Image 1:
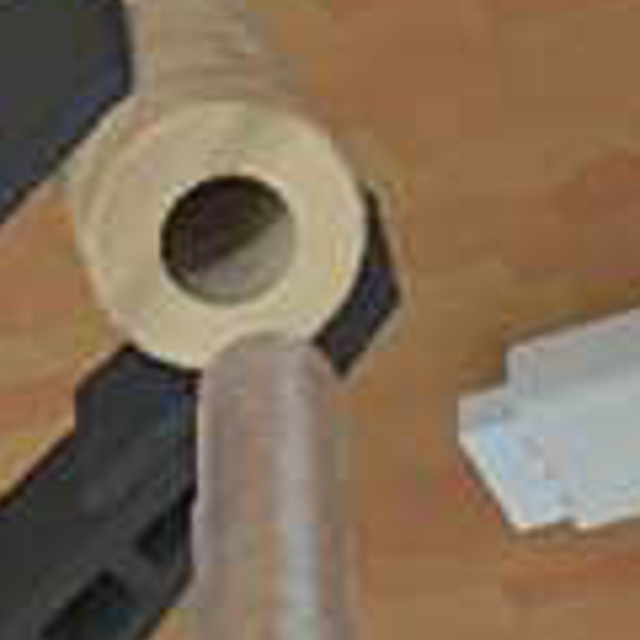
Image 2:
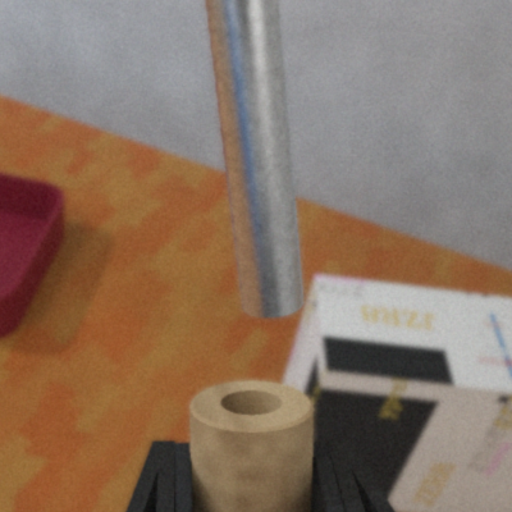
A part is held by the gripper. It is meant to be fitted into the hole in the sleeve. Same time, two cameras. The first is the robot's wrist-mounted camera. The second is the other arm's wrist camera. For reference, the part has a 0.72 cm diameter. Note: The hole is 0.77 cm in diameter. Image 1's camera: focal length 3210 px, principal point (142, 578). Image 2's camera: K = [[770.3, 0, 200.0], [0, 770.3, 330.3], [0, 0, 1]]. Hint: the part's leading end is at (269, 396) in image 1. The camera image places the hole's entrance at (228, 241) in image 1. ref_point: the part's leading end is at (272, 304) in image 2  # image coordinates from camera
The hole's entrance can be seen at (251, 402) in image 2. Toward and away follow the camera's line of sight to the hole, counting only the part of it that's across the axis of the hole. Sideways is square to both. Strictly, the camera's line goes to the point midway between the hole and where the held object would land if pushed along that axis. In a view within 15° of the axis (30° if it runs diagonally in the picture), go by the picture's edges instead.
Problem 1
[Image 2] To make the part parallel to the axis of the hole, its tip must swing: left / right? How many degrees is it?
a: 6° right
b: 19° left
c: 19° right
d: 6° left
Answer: d
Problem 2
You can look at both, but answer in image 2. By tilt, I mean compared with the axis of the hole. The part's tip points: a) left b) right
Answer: b
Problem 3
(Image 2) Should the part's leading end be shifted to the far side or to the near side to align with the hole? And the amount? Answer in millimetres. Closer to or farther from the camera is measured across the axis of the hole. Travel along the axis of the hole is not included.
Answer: 2.5 mm to the far side
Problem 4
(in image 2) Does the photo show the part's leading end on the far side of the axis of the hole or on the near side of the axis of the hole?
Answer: Near side
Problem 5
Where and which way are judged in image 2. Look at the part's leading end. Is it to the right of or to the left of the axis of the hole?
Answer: Right
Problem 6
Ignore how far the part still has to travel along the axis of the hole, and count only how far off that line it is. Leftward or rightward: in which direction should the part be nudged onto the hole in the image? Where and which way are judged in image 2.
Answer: Leftward
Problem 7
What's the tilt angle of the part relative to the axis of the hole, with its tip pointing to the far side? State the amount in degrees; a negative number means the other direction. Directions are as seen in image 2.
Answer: 8
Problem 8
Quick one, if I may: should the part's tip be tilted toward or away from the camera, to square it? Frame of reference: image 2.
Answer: Toward
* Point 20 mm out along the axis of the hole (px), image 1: (297, 381)
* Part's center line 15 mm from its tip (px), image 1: (272, 526)
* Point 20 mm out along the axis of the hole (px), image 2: (251, 243)
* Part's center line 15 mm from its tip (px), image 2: (259, 177)
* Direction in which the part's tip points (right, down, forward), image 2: [0.13, 0.89, 0.43]
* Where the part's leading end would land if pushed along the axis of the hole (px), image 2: (271, 410)
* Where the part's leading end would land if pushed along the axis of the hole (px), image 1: (225, 302)
